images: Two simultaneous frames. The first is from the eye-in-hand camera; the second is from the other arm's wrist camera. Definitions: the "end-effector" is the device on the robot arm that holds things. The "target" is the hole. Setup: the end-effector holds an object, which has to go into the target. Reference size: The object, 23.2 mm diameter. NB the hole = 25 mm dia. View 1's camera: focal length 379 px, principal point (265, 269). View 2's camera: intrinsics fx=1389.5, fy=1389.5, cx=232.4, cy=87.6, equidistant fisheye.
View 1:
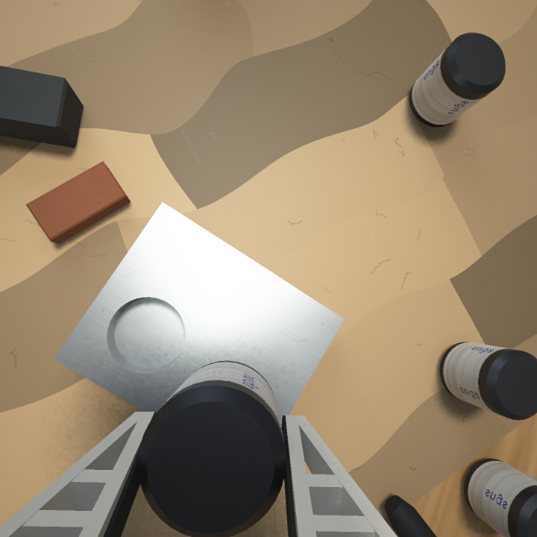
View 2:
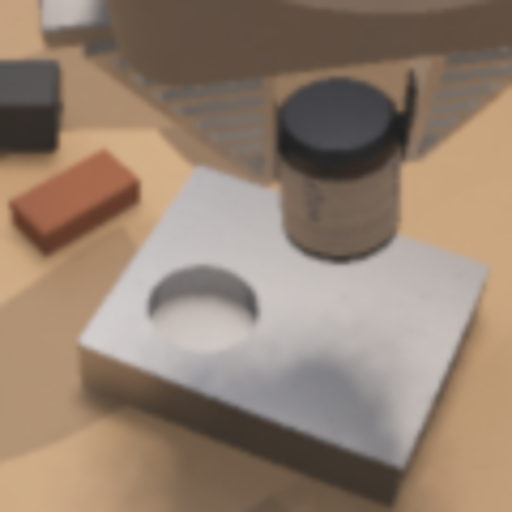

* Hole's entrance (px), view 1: (146, 334)
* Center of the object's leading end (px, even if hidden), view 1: (226, 410)
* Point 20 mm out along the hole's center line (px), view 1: (134, 341)
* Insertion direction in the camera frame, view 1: [-0.14, 0.08, 0.99]
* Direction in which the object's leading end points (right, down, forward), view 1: [-0.03, 0.09, 1.00]
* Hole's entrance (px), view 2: (203, 307)
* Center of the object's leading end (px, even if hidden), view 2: (341, 225)
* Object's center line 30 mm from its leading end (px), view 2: (337, 114)
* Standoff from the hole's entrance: 39.5 mm
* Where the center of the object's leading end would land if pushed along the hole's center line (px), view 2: (324, 348)
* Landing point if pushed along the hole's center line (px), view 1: (222, 376)
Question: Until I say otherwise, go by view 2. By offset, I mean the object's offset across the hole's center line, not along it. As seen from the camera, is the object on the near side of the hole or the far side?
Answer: near
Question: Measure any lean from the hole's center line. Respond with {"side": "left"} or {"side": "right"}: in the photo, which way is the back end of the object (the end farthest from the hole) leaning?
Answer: {"side": "left"}
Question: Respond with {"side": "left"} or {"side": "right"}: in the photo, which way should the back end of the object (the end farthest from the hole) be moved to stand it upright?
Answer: {"side": "right"}
